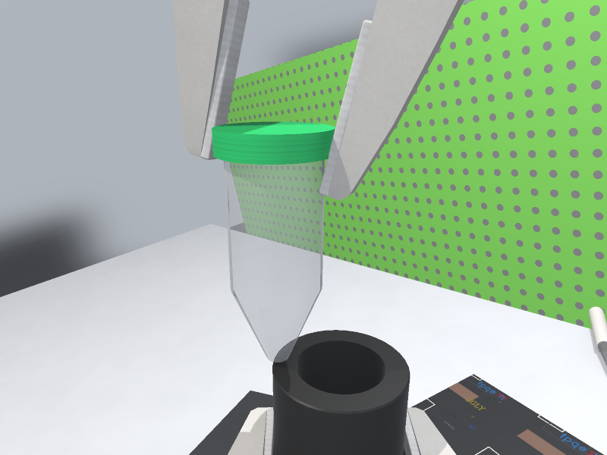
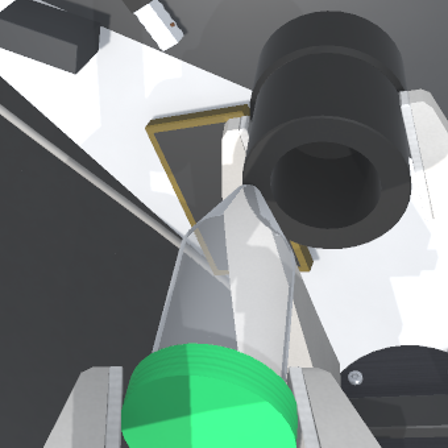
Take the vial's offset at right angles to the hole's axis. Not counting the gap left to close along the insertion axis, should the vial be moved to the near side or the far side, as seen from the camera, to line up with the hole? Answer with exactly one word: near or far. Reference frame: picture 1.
near
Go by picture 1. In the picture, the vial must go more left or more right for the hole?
More right
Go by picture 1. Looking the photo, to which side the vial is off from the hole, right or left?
Left
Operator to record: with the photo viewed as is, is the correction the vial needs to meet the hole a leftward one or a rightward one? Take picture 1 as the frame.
Rightward
